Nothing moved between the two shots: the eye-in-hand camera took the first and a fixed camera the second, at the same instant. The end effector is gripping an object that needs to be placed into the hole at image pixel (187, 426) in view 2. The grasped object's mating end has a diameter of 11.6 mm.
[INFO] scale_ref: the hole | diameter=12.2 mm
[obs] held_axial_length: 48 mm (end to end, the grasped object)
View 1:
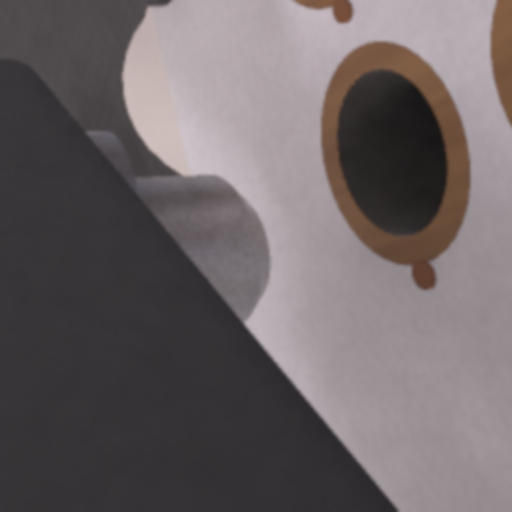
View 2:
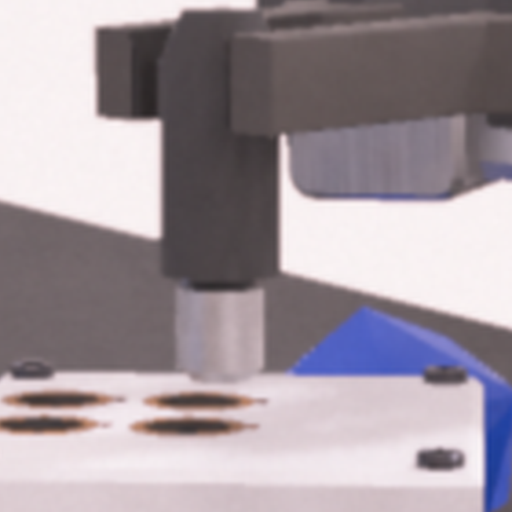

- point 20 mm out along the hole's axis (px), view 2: (187, 279)
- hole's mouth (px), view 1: (388, 151)

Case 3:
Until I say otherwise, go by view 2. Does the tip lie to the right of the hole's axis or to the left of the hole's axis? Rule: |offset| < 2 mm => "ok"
right

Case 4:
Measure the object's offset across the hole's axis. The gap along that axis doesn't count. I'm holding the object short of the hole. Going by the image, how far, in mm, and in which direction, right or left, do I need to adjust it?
4.3 mm, left
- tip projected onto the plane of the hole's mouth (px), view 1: (341, 243)
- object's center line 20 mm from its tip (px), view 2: (220, 227)
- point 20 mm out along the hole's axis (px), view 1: (122, 163)

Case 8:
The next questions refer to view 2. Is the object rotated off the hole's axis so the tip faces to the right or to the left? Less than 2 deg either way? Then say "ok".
ok
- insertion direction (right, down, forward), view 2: [0.00, 0.96, 0.29]

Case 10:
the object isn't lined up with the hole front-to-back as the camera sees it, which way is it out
forward, toward the camera
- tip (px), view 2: (219, 379)
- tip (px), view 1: (241, 248)
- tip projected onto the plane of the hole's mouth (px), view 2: (219, 438)
